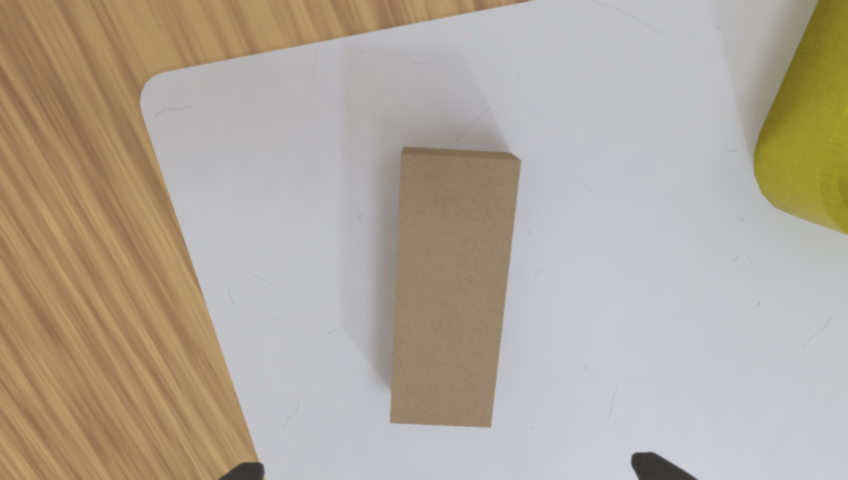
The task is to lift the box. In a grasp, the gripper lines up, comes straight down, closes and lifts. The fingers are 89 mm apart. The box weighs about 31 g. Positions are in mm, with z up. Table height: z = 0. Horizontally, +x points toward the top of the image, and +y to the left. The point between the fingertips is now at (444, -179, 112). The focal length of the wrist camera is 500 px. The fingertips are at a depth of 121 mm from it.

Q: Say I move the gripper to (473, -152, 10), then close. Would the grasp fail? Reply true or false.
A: true

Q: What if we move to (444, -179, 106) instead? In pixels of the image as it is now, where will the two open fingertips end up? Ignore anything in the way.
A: (271, 452) and (622, 443)

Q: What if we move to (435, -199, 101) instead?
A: (352, 467) and (685, 459)
